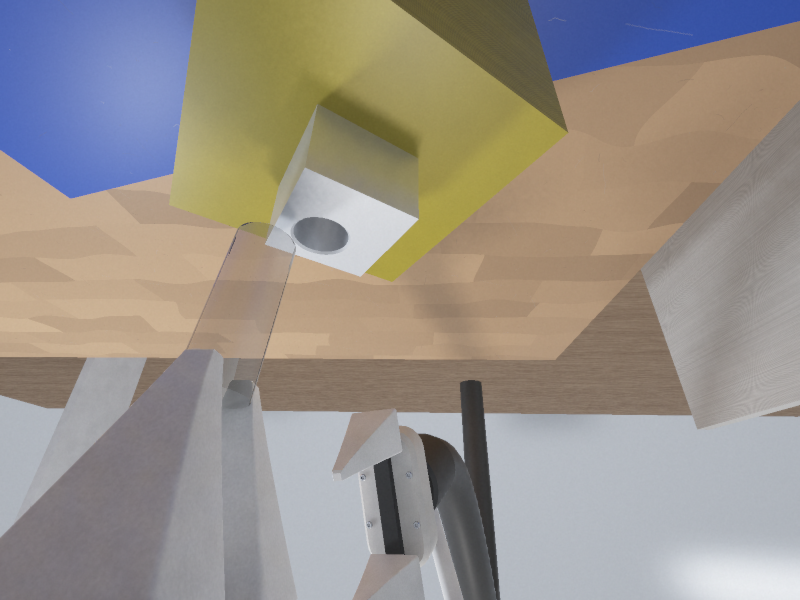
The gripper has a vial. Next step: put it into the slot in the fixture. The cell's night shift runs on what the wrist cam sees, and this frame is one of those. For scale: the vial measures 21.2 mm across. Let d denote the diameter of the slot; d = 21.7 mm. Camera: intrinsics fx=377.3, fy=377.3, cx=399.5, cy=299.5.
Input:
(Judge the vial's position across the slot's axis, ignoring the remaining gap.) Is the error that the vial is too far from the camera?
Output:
No
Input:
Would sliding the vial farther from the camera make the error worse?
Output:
No
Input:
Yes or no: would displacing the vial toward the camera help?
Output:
No
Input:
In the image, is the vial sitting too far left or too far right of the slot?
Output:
Left
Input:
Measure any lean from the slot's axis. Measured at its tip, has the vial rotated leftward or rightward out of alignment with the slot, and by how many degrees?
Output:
Rightward, 4°
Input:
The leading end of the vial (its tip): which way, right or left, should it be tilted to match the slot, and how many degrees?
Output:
Left, 4°
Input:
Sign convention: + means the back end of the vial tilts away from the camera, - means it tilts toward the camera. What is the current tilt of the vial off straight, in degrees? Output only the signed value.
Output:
-3
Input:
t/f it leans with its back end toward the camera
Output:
true
